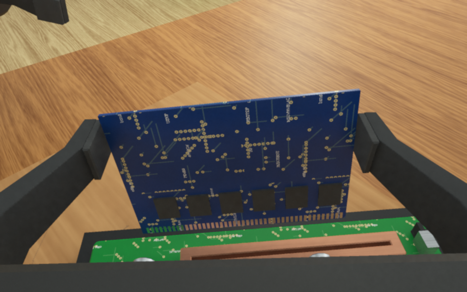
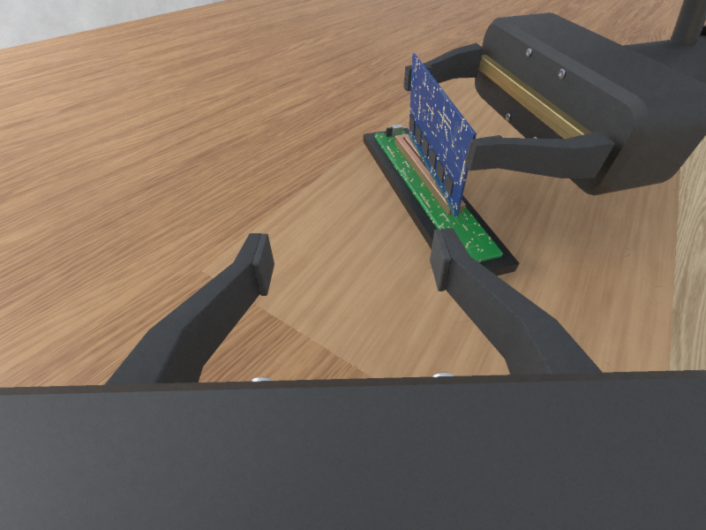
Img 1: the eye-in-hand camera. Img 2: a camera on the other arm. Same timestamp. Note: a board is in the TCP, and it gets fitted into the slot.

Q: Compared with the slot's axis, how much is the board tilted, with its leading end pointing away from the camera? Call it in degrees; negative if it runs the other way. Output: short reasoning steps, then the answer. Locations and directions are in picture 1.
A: Leading end at (242, 224)
50 mm back along its center line: (230, 135)
If it were straight, that would be at (242, 145)
The difference has a component of 10.4 px away from the camera
At about 1.84 px/mm, that's 10.4 / 1.84 = 5.7 mm
Its rear end leans asin(5.7 / 50) = 7° that way, so its leading end points toward the camera
Answer: -7
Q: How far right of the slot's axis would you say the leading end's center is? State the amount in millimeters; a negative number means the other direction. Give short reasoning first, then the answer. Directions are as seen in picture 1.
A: Leading end at (242, 224), slot at (292, 250)
Gap along the axis ≈ 10.0 mm
Pushed straight in, it lands at (242, 236)
Its miss has a component of 51.0 px left
Scale that way ≈ 2.14 px/mm
Offset = 51.0 / 2.14 = 23.8 mm
Answer: -23.8
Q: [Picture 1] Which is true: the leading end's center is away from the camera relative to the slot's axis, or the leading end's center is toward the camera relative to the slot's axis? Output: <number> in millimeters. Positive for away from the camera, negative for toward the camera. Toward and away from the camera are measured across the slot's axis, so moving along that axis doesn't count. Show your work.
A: Picture 1: leading end at (242, 224), slot at (292, 250)
Picture 2: leading end at (430, 172), slot at (426, 166)
Let g be the gap along the axis, d the offset away from picture 1's camera, and s the offset to the right in picture 1
s ≈ -23.9 mm
In picture 1 it looks 5.7 mm out along the axis: 0.52 g + 0.85 d + 0.12 s = 5.7
In picture 2 it looks -4.2 mm out along the axis: 0.85 g - 0.16 d + 0.51 s = -4.2
Solving: g = 10.1 mm, d = 3.9 mm
Answer: 3.9
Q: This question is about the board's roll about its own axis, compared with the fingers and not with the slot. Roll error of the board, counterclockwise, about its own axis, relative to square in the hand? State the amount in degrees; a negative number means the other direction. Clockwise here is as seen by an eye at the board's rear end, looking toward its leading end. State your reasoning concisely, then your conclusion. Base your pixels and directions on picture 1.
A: Across its leading end, its midline runs from (148, 232) to (339, 217)
Square in the fingers, that would run from (148, 232) to (339, 216)
So it's rolled about 0°
Answer: 0
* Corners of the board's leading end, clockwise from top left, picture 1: (148, 231), (339, 216), (340, 218), (148, 233)
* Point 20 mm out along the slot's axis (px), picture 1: (297, 225)
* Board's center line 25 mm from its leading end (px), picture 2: (433, 144)
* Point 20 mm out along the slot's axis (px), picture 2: (431, 143)
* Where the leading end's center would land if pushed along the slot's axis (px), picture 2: (428, 184)
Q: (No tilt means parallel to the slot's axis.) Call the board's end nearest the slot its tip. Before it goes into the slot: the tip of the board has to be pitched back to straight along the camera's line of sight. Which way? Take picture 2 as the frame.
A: Toward the lens
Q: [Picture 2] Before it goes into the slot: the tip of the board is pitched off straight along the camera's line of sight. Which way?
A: Away from the lens
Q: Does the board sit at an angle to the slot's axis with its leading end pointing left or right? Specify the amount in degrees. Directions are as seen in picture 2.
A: 4 deg right
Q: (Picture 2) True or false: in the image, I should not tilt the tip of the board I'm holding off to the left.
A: False
